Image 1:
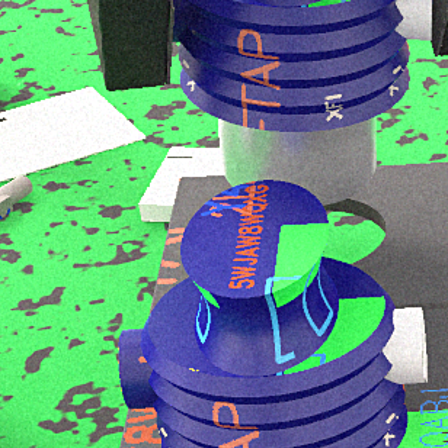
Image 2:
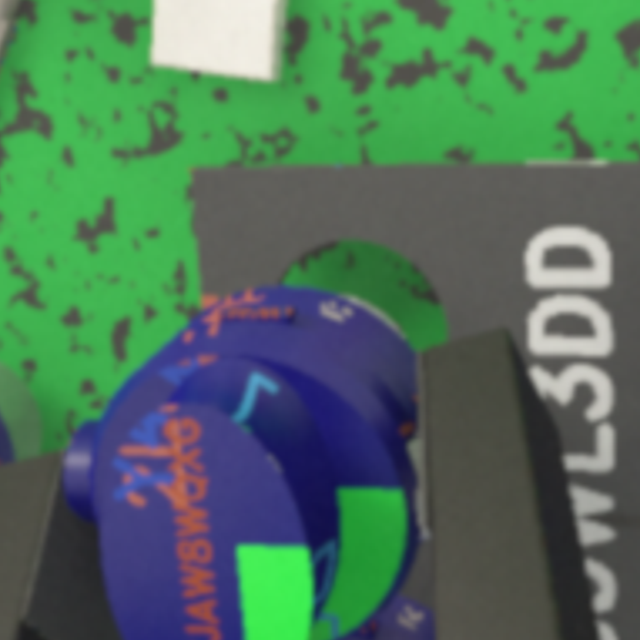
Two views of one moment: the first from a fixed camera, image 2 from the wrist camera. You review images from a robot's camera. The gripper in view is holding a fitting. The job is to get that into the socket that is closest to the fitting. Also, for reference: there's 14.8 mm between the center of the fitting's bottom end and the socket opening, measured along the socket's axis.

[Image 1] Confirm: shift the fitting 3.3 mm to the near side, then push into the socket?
No. That move goes the wrong way. Swing the fitting's back end 4.9° left and 3.0° to the far side, pivoting on its tip. Move the fitting 3.3 mm to the far side. Then push it straight in.
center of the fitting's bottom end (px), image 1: [299, 169]
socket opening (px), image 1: [307, 234]
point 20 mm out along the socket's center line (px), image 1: [293, 135]
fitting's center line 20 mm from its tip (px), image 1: [295, 67]
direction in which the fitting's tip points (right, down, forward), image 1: [-0.06, 0.77, 0.63]
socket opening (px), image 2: [356, 331]
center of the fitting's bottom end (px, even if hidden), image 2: [330, 381]
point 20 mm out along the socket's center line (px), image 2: [312, 371]
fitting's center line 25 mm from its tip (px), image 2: [282, 453]
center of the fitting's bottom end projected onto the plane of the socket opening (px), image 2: [361, 351]
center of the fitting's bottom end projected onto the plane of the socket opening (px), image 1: [309, 242]
